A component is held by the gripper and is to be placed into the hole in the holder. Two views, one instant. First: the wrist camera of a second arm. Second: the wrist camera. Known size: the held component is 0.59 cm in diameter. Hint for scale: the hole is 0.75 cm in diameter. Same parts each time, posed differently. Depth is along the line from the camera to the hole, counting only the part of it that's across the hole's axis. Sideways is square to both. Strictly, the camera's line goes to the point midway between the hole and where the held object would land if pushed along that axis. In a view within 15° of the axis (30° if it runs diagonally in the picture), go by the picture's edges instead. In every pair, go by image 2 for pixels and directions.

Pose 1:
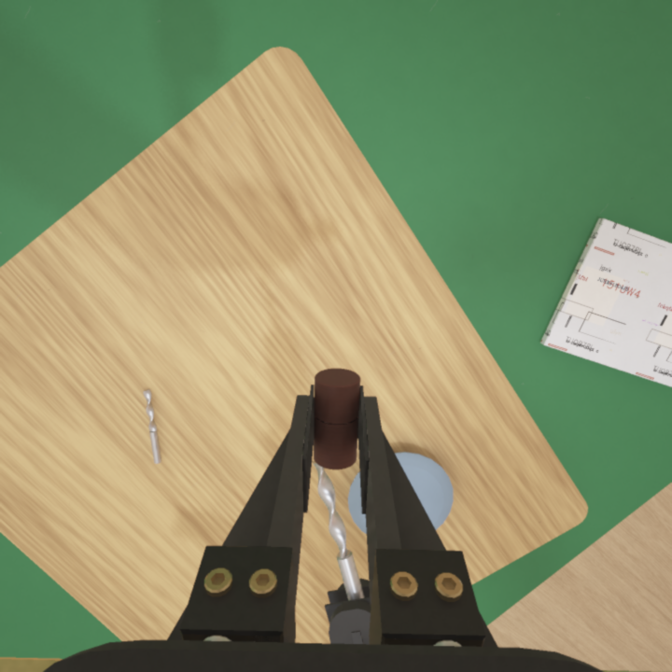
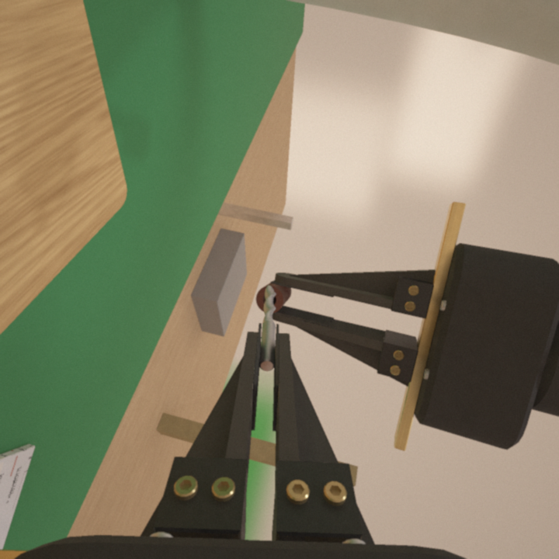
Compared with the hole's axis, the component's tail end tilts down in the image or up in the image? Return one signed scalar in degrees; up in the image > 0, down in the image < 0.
-19

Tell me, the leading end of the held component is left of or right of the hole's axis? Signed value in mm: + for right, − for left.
+1

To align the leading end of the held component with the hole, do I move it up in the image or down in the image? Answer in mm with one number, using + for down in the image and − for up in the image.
+6

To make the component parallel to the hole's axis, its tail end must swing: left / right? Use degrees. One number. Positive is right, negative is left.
-9

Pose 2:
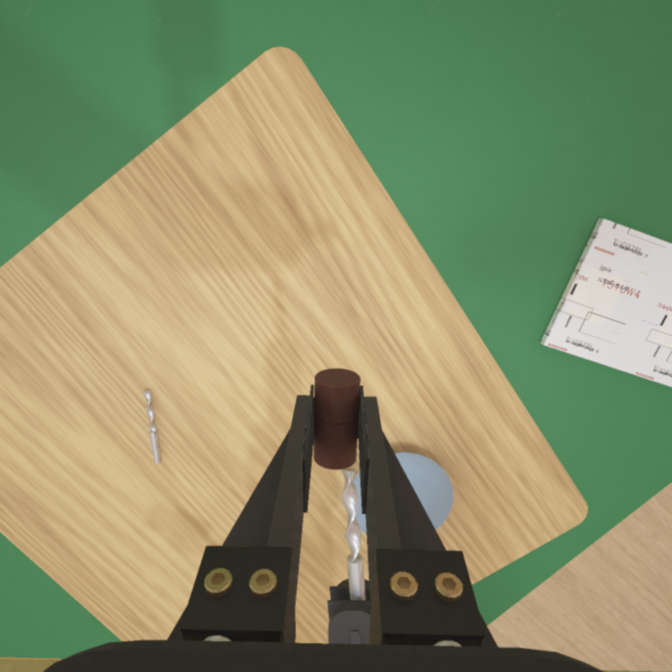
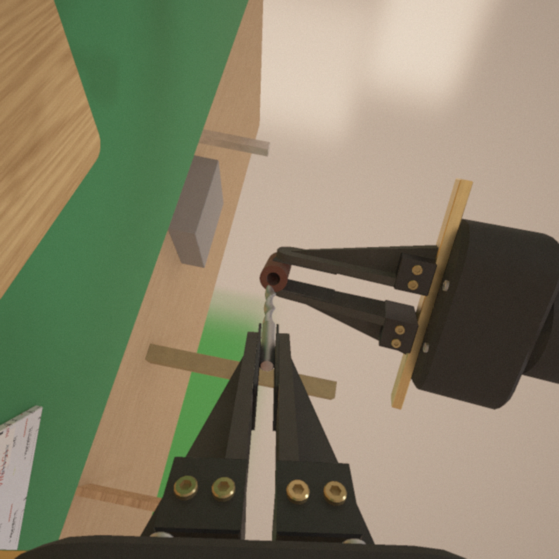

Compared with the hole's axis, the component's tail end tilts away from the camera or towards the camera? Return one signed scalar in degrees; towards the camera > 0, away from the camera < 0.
-5

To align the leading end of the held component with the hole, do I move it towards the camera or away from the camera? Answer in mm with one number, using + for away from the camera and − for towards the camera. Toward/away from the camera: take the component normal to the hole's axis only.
-4

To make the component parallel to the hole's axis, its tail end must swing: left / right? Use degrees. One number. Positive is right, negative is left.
-8

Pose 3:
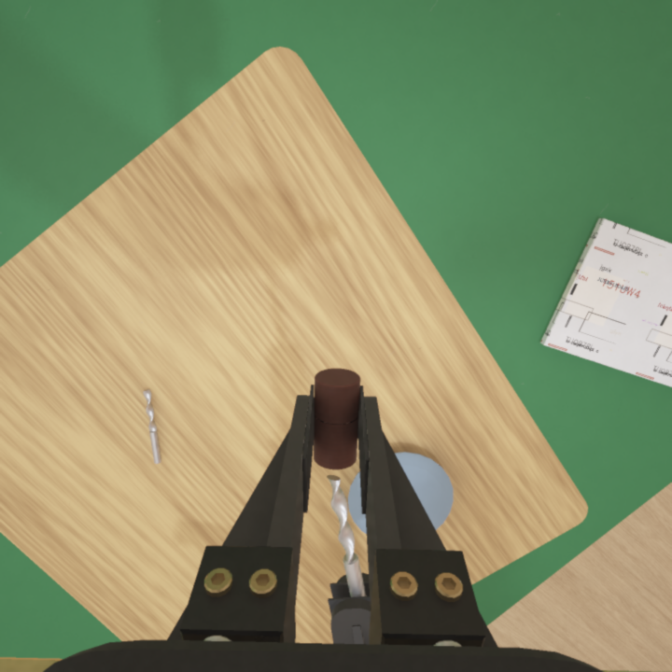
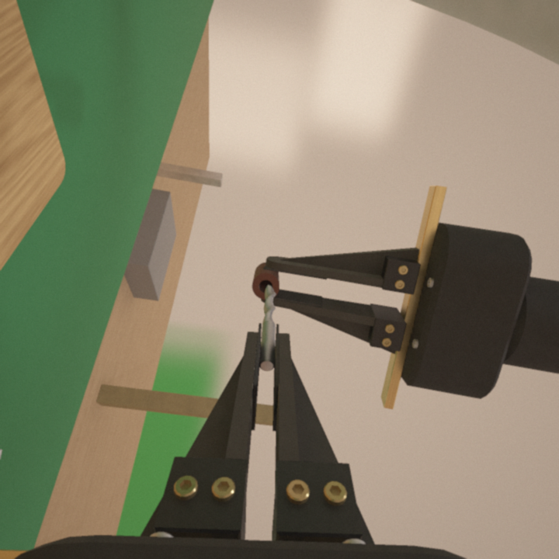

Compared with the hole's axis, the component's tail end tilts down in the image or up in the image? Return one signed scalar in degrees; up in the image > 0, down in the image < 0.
-12

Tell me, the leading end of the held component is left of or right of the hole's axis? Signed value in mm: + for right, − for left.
+3

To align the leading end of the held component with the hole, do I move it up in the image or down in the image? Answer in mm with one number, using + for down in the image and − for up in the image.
0

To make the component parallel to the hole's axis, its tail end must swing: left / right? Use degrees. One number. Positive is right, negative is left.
+1

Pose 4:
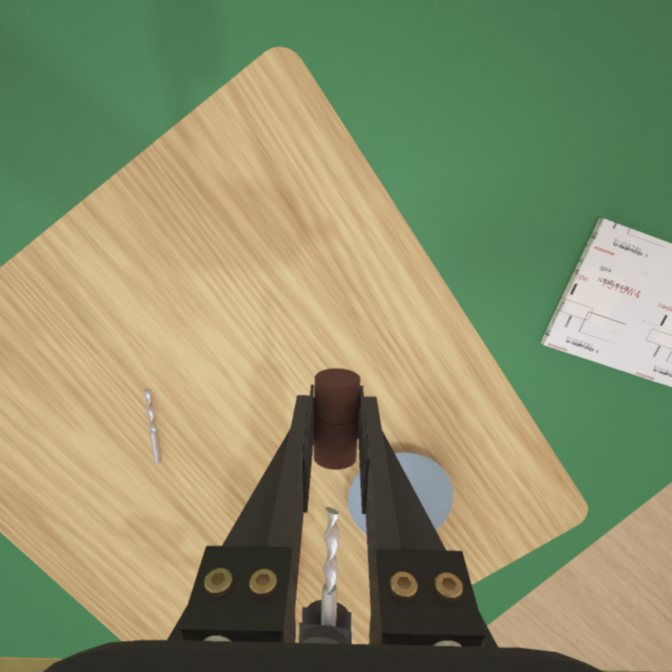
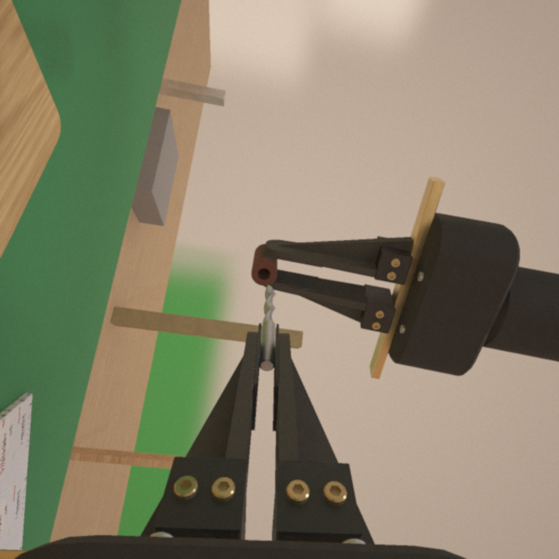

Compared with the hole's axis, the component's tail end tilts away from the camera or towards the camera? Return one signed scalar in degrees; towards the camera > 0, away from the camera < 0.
0

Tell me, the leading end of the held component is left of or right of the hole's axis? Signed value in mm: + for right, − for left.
+4

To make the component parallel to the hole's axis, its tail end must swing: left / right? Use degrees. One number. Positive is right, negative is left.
0

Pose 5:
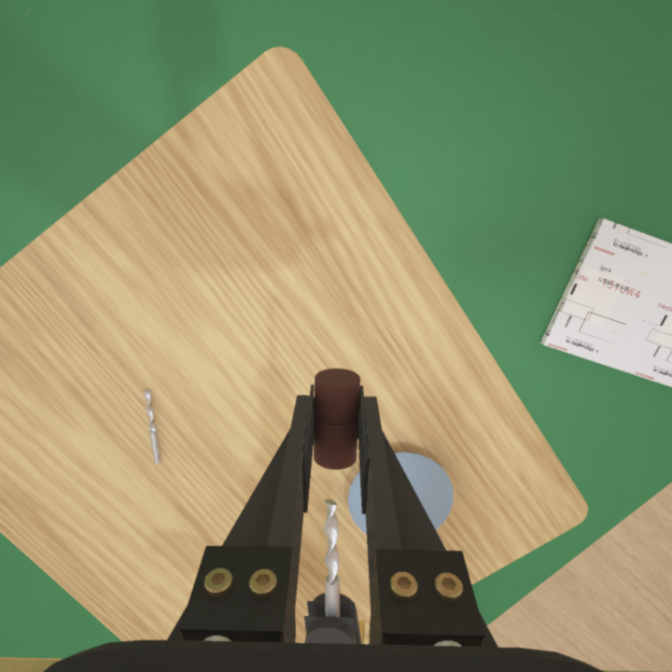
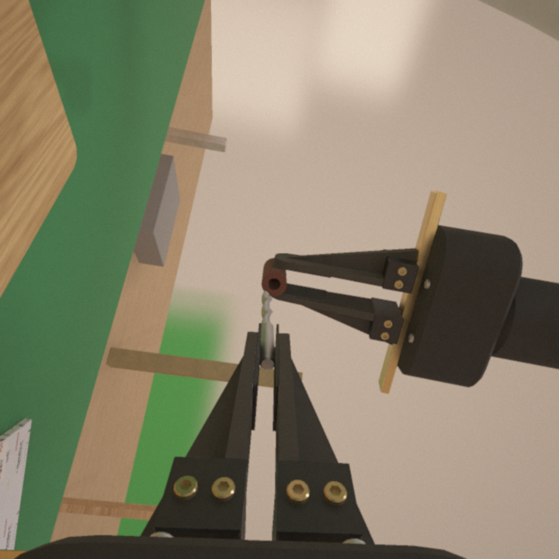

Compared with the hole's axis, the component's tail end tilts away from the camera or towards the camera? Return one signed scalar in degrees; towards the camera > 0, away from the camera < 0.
-3

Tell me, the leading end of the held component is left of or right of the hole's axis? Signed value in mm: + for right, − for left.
-4

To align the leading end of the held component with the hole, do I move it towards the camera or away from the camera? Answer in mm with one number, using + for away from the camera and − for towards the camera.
+1

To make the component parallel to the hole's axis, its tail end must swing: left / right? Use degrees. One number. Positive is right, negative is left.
-2
